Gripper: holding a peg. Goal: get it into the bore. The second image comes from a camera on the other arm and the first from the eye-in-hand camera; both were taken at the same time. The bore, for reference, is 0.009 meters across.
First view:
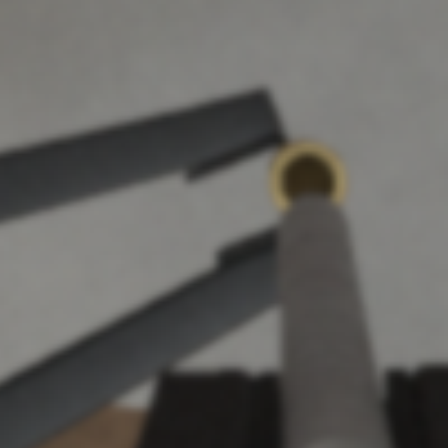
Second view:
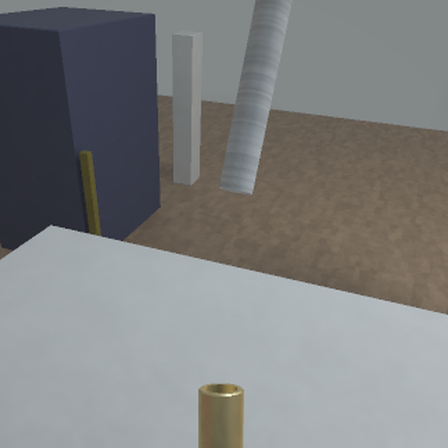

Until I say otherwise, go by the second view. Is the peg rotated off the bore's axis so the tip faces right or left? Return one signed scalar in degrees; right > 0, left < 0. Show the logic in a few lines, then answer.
Tip at [235, 191]
30 mm back along its center line: [259, 69]
If it were straight, that would be at [236, 71]
The difference has a component of 23.4 px right
At about 3.99 px/mm, that's 23.4 / 3.99 = 5.9 mm
Its rear end leans asin(5.9 / 30) = 11° that way, so its tip points left
So: -11
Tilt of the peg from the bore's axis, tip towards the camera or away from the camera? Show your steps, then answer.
If it were straight, the peg would be seen about 99° from end-on
It's seen about 95° from end-on
Its rear end leans 99 - 95 = 4° towards the camera, so its tip points away from the camera
So: away
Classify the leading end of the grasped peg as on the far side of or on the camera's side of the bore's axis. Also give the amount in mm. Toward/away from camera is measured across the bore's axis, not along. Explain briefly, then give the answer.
Tip at [235, 191], bore at [221, 388]
Gap along the axis ≈ 52.7 mm
Pushed straight in, it lands at [234, 390]
Its miss has a component of 2.0 px towards the camera
Scale that way ≈ 0.96 px/mm
Offset = 2.0 / 0.96 = 2.1 mm
So: 2.1 mm to the camera's side
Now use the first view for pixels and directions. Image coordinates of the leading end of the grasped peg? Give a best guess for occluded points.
[313, 230]
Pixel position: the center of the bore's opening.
[307, 181]
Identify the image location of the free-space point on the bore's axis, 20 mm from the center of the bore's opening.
[311, 186]
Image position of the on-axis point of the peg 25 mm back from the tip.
[320, 294]
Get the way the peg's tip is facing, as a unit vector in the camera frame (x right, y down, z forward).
[0.00, -0.01, 1.00]
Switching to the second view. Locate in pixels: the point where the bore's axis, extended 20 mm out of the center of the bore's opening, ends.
[221, 315]
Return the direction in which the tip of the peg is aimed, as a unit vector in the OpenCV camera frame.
[-0.19, 0.97, 0.16]
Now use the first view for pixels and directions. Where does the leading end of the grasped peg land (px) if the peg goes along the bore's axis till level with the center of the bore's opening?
[303, 208]
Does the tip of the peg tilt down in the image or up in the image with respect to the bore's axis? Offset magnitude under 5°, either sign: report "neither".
up
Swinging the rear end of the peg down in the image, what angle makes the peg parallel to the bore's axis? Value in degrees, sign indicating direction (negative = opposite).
-12
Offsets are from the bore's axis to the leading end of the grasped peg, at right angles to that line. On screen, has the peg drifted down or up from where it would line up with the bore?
Down
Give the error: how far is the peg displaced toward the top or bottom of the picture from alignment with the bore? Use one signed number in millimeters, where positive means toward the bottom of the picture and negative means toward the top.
+4.2 mm
